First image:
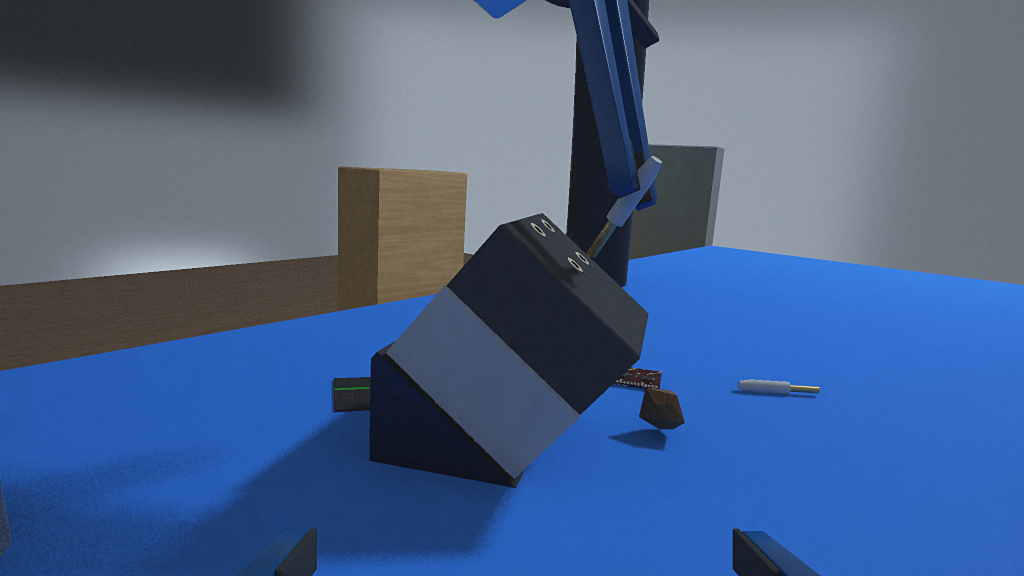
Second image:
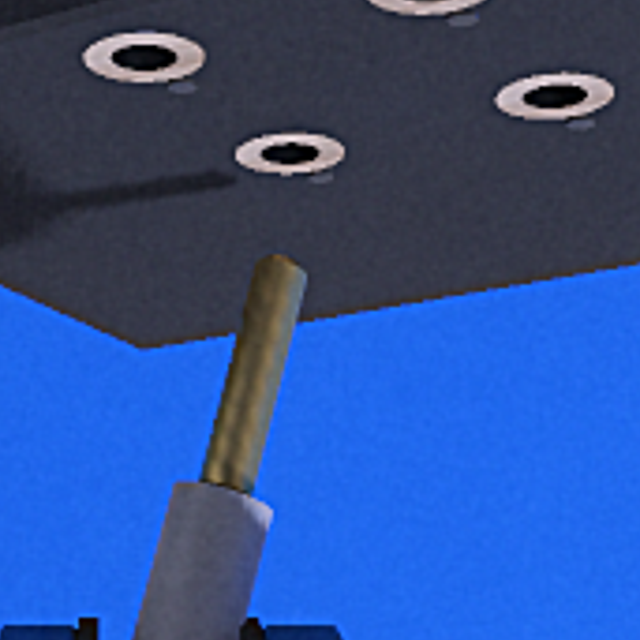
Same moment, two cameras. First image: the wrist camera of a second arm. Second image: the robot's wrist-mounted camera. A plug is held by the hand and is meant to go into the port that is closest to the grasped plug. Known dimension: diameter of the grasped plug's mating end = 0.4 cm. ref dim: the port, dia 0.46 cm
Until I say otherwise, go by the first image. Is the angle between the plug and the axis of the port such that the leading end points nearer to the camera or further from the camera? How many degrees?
further, 14°
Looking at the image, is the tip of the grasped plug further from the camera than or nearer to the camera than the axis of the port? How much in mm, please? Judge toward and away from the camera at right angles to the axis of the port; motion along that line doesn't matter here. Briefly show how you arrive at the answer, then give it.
The first image: leading end at [590, 255], port at [575, 264]
The second image: leading end at [283, 262], port at [290, 153]
Let g be the gap along the axis, d the offset away from the first image's camera, and s the offset to the right in the first image
s ≈ 2.0 mm
In the first image it looks 7.0 mm out along the axis: 0.98 g + 0.2 d = 7.0
In the second image it looks -0.8 mm across the axis (right is positive): 0.89 d + 0.47 s = -0.8
Solving: g = 7.5 mm, d = -2.0 mm
Answer: nearer, 2.0 mm
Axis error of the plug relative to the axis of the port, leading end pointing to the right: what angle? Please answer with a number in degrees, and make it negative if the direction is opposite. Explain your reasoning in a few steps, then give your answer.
Leading end at [590, 255]
30 mm back along its center line: [631, 196]
If it were straight, that would be at [642, 200]
The difference has a component of 11.4 px to the left
At about 2.57 px/mm, that's 11.4 / 2.57 = 4.4 mm
Its tail end leans asin(4.4 / 30) = 8° that way, so its leading end points to the right
Answer: 8
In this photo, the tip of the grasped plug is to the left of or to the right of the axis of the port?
right
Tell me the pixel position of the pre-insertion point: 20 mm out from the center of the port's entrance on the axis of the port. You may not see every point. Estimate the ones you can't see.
[608, 229]
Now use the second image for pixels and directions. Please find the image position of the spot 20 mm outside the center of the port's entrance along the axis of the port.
[301, 419]
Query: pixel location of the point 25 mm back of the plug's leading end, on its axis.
[197, 598]
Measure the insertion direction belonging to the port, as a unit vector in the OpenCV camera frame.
[0.00, -0.87, 0.49]
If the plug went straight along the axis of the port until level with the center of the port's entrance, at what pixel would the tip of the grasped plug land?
[279, 166]
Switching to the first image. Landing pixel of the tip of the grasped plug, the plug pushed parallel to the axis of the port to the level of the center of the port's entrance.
[577, 268]
